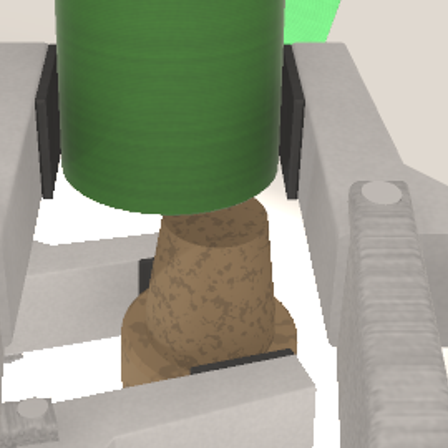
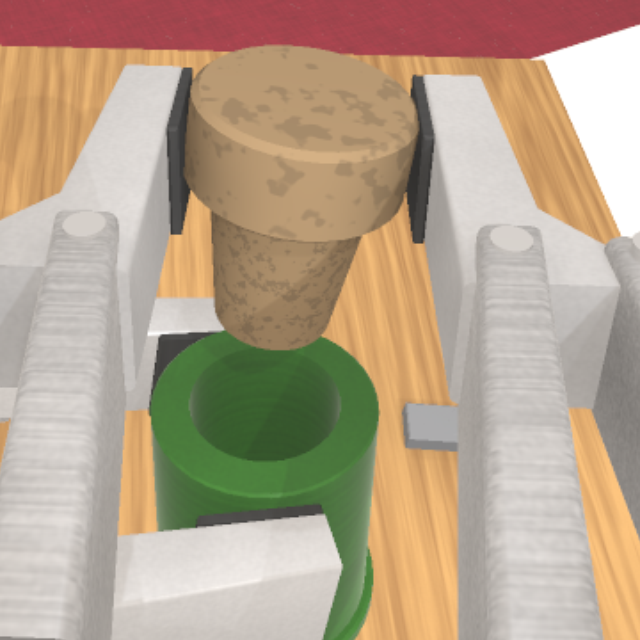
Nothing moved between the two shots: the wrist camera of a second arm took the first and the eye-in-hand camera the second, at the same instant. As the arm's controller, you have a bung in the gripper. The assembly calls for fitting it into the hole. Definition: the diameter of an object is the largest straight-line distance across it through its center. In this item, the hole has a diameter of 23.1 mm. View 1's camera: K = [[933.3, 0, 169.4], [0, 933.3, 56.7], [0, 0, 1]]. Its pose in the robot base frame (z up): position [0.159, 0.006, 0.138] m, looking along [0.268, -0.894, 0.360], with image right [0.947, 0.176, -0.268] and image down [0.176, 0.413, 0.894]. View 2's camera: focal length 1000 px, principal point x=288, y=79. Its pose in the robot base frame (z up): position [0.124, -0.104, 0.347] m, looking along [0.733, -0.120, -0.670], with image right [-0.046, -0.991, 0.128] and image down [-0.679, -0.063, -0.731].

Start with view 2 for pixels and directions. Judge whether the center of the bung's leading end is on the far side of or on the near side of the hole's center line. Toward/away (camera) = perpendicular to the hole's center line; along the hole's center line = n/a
Far side
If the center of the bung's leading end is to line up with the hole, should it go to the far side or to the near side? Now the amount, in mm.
8.1 mm to the near side
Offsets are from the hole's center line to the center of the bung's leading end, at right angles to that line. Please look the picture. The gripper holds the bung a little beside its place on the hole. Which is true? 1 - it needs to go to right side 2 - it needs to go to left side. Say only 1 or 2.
2
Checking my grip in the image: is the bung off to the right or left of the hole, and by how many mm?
Right, 0.8 mm
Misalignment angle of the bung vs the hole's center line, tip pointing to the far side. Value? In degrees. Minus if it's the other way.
-0.4
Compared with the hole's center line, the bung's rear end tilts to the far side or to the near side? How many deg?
0.4 degrees to the far side
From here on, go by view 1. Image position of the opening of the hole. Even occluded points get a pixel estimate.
x=169, y=163
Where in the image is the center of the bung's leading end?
x=215, y=215
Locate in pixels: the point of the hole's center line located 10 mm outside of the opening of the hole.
x=170, y=218
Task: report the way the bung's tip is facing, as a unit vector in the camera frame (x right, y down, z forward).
[0.02, -0.90, -0.44]
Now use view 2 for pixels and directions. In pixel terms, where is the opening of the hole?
x=265, y=400
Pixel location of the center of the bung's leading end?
x=272, y=309
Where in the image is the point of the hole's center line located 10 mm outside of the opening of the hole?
x=265, y=351
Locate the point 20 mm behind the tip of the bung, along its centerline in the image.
x=289, y=203
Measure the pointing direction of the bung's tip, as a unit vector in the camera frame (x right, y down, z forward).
[-0.13, 0.88, 0.46]
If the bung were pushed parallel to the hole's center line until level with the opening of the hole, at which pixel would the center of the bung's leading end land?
x=271, y=362
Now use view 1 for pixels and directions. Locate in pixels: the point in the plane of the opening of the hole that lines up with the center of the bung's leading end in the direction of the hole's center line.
x=216, y=156
